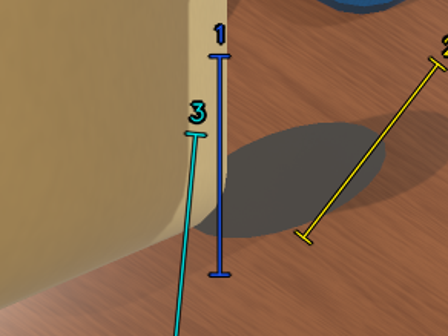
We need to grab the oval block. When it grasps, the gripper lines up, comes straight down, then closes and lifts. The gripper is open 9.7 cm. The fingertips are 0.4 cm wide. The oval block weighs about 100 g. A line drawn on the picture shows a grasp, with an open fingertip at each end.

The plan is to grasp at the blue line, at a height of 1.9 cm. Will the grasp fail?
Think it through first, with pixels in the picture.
Open fingertips: (219, 56) and (219, 274)
Way in: clear.
The fingers overlap it by 2.6 cm from their tips.
Width at the pads: 2.7 cm
Once gripped, the pads press on it about 25° from head-on.
Weight: about 100 g
Center of mass: (288, 179), 3.1 cm horizontally from the middle of where it's gripped
The pads can hold that.
Answer: No
